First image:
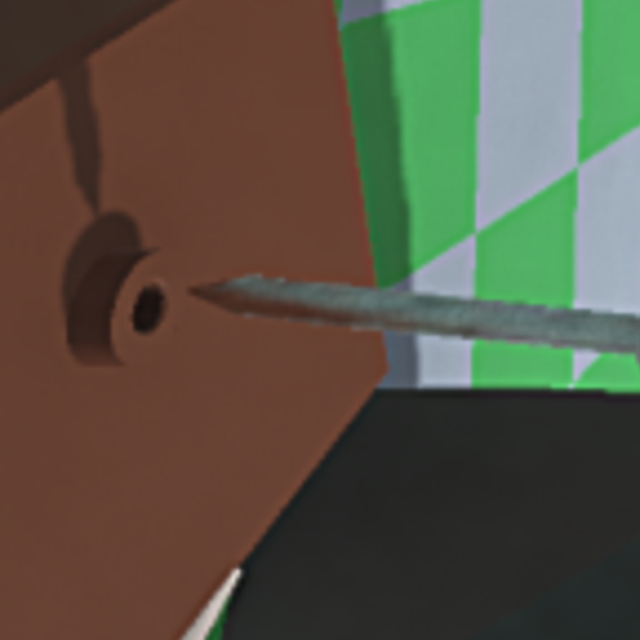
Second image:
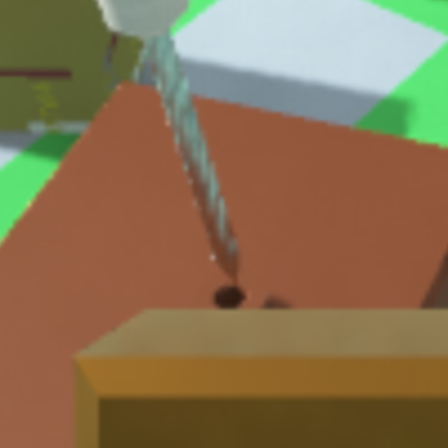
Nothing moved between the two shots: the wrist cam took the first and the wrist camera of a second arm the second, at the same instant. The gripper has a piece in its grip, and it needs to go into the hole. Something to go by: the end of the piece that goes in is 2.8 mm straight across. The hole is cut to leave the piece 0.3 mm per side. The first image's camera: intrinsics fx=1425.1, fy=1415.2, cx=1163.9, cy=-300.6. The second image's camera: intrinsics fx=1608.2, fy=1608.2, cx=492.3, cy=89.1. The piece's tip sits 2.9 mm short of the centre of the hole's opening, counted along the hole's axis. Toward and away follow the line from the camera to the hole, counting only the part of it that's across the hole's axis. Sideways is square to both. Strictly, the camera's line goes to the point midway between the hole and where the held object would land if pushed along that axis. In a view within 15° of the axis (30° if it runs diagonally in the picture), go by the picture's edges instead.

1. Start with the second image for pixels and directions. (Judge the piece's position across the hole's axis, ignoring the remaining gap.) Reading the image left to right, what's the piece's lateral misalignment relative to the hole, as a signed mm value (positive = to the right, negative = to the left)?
+1.0 mm
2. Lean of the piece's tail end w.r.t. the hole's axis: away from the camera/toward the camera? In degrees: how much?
away, 4 deg
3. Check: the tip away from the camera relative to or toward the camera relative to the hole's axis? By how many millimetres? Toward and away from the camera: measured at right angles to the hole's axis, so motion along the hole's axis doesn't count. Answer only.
toward, 0.9 mm
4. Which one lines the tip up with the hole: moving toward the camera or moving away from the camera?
away
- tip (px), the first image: [189, 290]
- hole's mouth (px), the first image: [151, 307]
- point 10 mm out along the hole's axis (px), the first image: [283, 307]
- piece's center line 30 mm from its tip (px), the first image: [583, 329]
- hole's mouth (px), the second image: [230, 297]
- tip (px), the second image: [235, 283]
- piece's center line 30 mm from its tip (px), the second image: [166, 65]
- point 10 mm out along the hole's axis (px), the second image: [215, 234]
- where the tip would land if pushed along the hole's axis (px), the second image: [239, 301]
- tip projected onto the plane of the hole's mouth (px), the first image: [150, 290]
